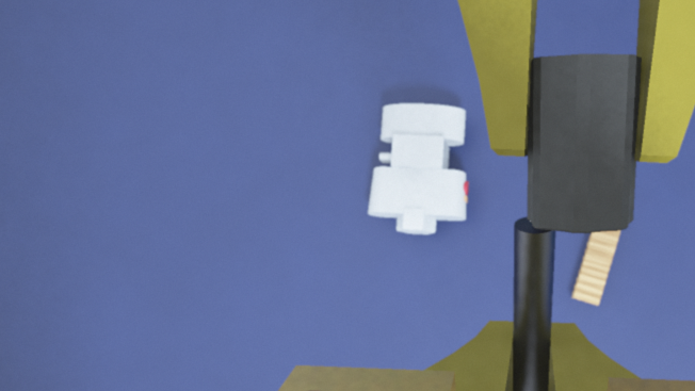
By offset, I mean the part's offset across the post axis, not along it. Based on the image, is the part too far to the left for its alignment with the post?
No
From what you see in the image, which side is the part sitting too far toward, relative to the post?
The right
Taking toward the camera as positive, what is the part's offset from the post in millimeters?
3 mm
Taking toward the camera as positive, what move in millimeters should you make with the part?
-3 mm
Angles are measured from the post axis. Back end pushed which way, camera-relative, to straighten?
Toward the camera.
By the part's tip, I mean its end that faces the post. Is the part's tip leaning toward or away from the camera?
It's leaning toward the camera.
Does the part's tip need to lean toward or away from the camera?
It needs to lean away from the camera.
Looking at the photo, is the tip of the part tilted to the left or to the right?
To the right.
